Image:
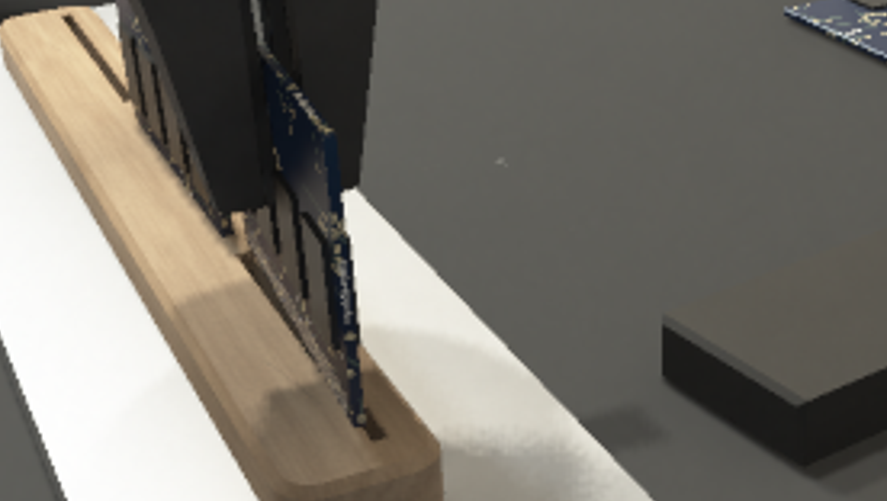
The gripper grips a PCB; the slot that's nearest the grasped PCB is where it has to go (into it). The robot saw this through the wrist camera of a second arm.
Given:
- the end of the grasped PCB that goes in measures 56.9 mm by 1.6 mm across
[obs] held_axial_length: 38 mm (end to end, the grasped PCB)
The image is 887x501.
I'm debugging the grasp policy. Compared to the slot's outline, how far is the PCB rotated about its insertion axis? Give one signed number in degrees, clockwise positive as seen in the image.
3.8°
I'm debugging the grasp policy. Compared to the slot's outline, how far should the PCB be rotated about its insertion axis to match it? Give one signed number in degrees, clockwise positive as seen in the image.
-3.8°
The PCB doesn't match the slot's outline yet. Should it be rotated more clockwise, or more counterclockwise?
It should be rotated more counterclockwise.
